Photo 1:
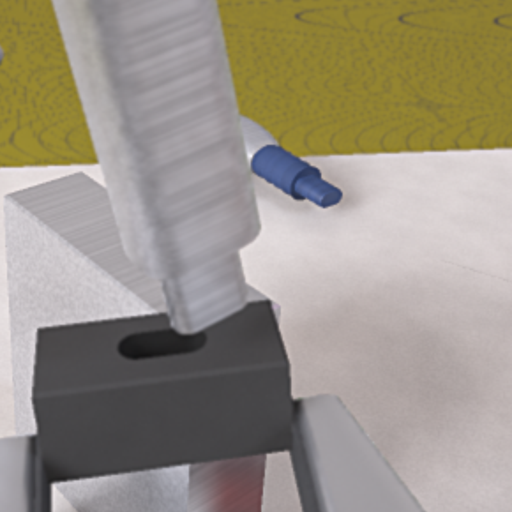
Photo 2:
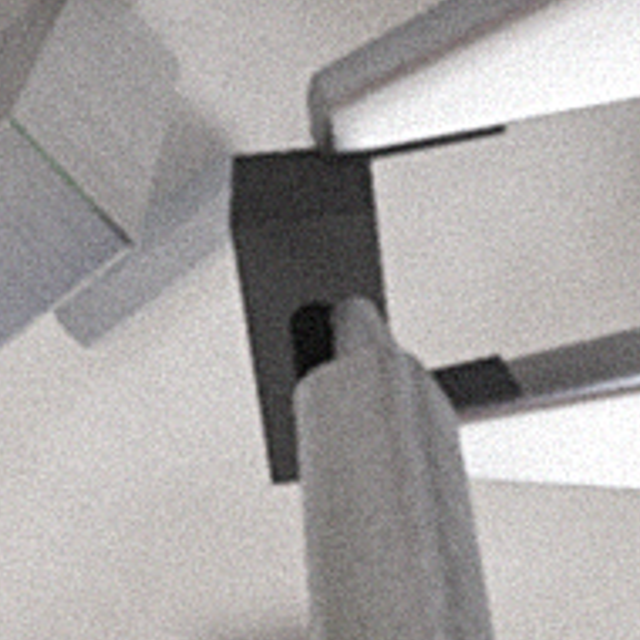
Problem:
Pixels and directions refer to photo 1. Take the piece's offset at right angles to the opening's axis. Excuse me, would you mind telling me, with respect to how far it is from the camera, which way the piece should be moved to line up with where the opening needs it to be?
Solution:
Farther from the camera
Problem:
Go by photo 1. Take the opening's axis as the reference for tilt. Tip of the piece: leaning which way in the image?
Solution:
Right
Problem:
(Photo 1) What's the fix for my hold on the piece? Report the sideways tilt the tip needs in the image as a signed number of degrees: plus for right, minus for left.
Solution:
-8°
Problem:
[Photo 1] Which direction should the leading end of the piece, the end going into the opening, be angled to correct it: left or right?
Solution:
left
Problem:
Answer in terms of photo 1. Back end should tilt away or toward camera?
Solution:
away
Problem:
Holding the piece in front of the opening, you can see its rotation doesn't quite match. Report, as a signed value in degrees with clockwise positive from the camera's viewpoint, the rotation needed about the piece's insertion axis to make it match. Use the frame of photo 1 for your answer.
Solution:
+22 degrees
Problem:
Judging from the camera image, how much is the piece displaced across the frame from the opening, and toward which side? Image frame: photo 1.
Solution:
7.1 mm toward the right
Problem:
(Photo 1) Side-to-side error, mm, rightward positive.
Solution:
7.1 mm
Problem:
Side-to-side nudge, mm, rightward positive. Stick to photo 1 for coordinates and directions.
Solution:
-7.1 mm
